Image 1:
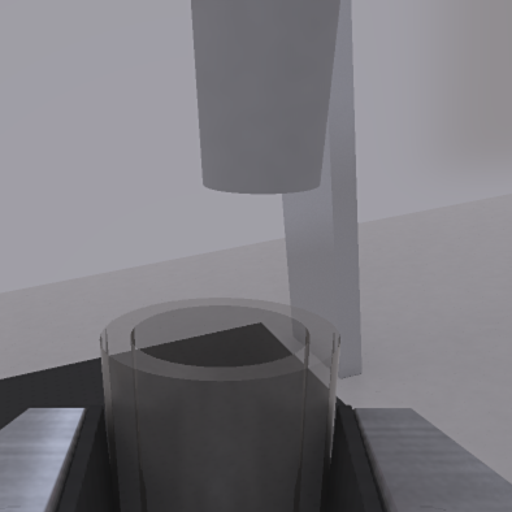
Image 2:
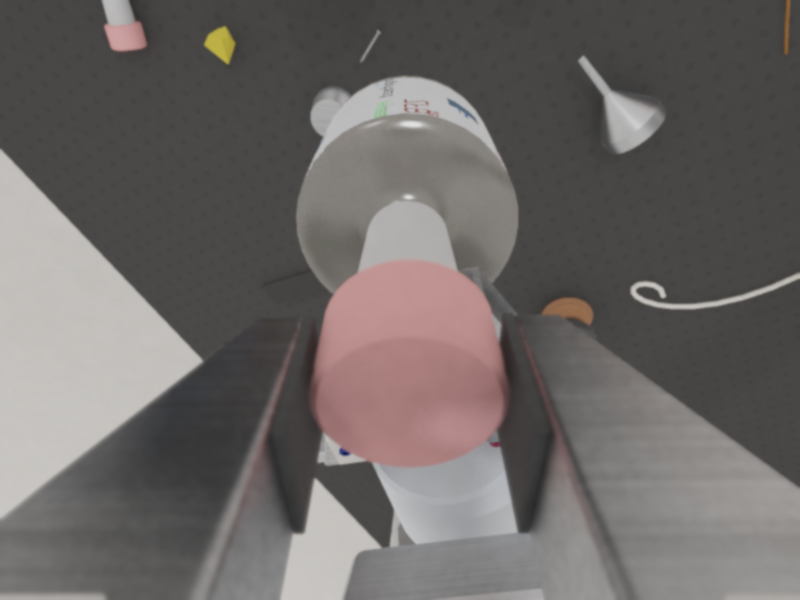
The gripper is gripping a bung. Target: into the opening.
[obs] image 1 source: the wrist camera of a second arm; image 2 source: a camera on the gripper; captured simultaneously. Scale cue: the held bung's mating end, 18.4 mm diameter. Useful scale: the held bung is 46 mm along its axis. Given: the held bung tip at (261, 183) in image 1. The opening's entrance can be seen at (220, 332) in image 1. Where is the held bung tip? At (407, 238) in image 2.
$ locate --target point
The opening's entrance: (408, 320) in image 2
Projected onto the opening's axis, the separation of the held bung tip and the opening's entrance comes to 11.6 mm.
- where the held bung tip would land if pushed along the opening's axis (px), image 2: (407, 214)
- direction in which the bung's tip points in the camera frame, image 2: [0.01, -0.58, 0.81]
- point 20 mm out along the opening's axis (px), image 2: (408, 374)
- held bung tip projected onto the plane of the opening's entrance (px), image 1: (259, 266)
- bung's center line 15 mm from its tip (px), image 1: (263, 61)
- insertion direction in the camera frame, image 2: [0.01, -0.56, 0.83]
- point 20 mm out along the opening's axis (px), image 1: (220, 131)
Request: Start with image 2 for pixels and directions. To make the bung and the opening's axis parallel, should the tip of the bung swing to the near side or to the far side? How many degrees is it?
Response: 2° to the far side
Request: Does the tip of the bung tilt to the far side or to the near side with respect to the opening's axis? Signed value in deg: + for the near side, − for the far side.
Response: 2
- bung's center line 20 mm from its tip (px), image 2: (407, 294)
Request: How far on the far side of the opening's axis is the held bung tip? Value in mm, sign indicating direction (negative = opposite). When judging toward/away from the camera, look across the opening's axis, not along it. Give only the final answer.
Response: -29
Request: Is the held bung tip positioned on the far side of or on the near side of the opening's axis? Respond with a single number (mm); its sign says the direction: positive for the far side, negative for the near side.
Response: -29
